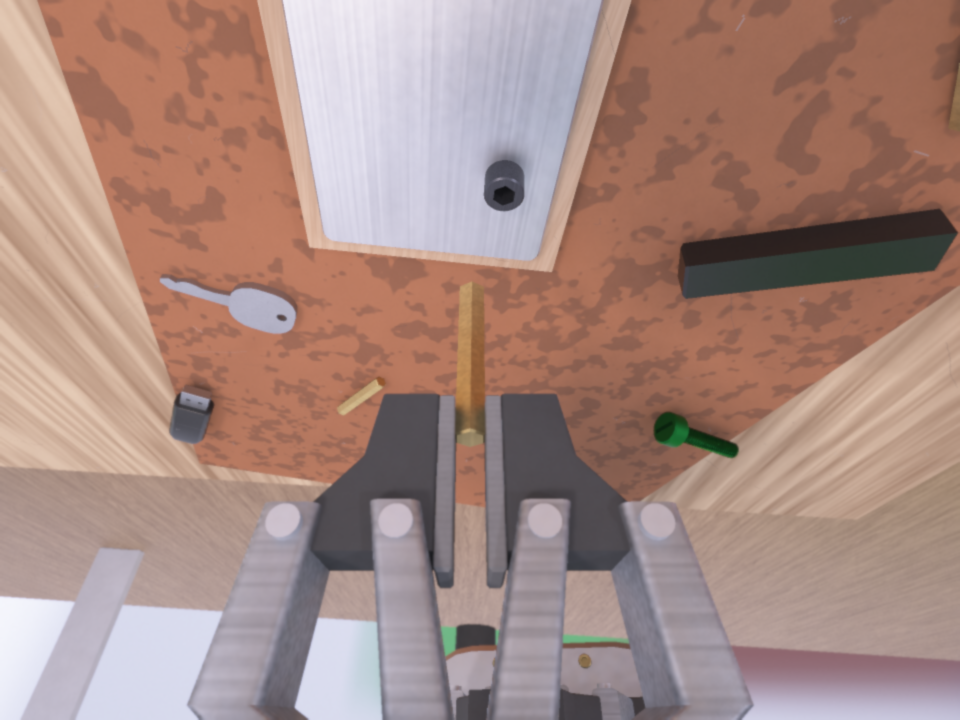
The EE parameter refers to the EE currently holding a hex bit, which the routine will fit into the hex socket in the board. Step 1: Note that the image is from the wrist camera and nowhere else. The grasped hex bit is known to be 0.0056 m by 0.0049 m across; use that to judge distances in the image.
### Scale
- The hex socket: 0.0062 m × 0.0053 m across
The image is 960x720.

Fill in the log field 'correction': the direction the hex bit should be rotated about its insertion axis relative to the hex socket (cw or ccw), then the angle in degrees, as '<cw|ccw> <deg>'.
cw 5
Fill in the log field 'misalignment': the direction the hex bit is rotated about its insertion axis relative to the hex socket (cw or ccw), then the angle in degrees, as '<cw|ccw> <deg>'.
ccw 5
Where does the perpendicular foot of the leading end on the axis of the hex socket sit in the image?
(500,309)
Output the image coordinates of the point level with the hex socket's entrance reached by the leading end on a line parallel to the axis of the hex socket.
(480,176)
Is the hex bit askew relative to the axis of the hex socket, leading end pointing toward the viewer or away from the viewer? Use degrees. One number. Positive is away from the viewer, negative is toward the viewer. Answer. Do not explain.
3
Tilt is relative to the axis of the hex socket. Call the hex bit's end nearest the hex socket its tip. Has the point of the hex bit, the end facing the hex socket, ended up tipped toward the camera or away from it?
Away from it
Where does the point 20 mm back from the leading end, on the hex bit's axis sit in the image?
(470,367)
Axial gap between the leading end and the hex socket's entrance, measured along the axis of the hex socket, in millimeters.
38.5 mm
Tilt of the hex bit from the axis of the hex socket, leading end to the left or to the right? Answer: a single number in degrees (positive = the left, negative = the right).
3
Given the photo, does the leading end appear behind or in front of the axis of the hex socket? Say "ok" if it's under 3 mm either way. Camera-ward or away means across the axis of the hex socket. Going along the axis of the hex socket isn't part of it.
in front
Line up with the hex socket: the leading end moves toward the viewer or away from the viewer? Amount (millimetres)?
5.3 mm away
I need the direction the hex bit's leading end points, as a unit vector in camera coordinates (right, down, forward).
[0.01, -0.77, 0.64]
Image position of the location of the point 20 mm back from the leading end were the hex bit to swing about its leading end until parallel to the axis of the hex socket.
(466,371)
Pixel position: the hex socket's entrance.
(504,195)
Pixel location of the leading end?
(471,290)
